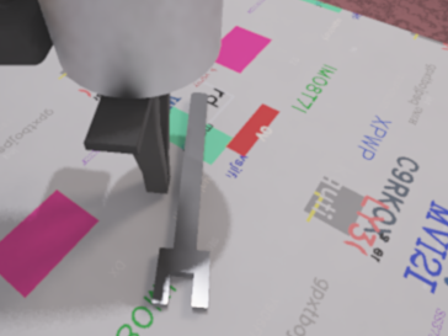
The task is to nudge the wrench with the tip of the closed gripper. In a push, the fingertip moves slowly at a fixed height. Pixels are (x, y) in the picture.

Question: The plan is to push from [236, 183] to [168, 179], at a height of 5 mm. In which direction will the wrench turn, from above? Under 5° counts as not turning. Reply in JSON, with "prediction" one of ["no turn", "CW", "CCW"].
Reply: {"prediction": "CCW"}
